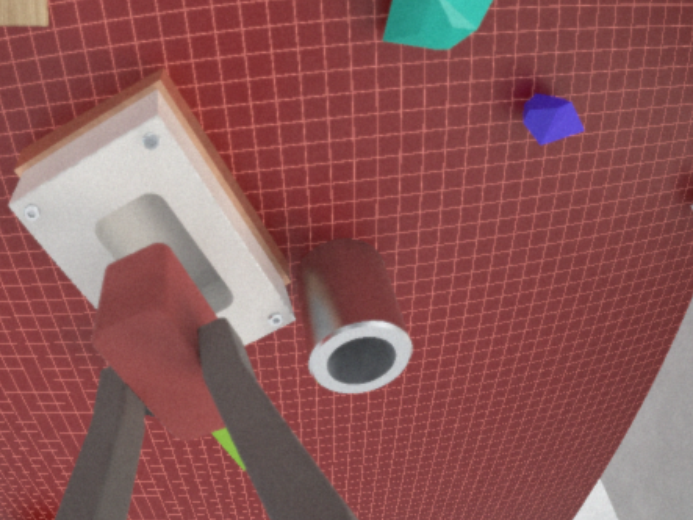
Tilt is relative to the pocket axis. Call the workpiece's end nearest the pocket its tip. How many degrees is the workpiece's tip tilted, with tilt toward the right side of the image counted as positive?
3°

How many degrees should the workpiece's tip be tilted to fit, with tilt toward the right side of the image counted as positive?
-3°

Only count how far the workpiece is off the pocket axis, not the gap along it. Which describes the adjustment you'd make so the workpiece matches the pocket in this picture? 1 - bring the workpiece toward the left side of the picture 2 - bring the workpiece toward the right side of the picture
1

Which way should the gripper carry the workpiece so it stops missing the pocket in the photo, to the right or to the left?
It should carry it to the left.

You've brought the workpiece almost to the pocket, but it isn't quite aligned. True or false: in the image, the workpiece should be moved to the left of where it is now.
True

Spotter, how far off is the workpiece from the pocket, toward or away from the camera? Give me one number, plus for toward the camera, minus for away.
-8.6 mm

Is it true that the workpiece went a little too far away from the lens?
Yes

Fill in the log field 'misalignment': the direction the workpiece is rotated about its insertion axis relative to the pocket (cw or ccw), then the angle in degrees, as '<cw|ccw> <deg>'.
cw 2

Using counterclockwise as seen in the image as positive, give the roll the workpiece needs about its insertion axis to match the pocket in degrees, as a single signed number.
2

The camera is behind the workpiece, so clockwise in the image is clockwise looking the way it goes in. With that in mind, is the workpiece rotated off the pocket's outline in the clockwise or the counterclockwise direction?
It's rotated off in the clockwise direction.
